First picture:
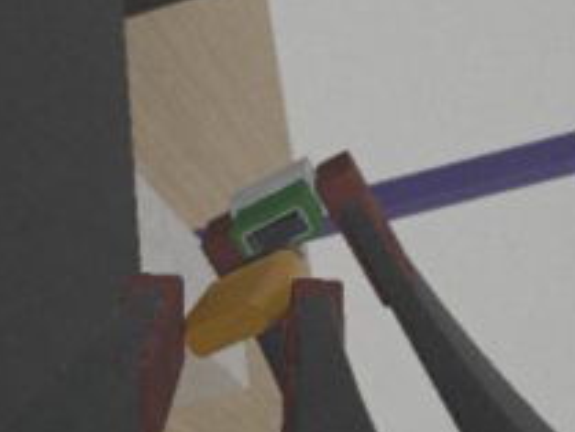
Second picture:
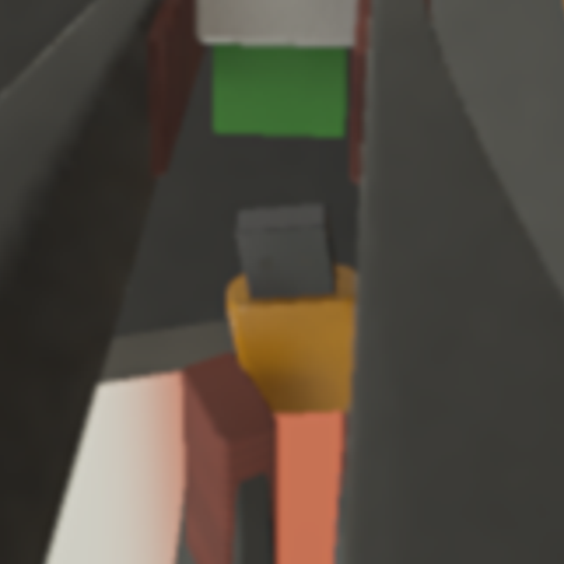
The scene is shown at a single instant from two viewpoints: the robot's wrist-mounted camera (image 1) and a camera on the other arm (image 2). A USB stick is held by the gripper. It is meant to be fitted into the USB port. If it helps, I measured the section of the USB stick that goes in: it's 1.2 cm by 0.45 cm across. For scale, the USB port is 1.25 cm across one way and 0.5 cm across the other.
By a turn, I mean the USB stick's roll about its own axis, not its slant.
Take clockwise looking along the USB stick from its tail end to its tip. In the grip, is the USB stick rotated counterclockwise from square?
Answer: Yes
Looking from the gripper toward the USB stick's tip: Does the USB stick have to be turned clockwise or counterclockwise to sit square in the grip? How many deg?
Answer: 30° clockwise
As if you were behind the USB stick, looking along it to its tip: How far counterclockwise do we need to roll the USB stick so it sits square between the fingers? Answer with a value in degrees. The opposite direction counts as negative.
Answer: -30
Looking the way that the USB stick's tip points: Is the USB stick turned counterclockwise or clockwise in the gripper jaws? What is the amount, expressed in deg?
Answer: 30° counterclockwise
